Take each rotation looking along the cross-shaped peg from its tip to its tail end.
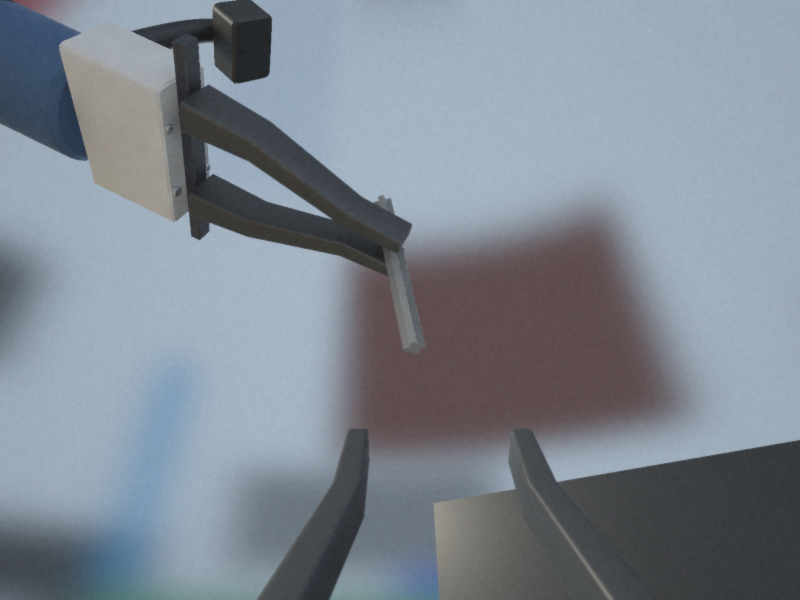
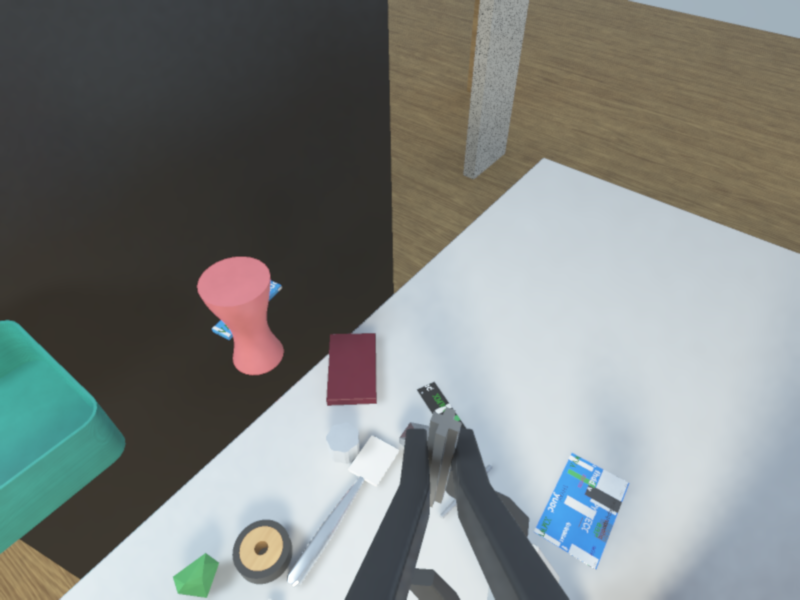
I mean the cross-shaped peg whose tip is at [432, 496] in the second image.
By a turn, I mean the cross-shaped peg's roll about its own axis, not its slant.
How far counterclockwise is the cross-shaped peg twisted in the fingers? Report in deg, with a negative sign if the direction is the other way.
23
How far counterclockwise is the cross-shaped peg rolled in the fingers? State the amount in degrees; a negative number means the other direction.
23
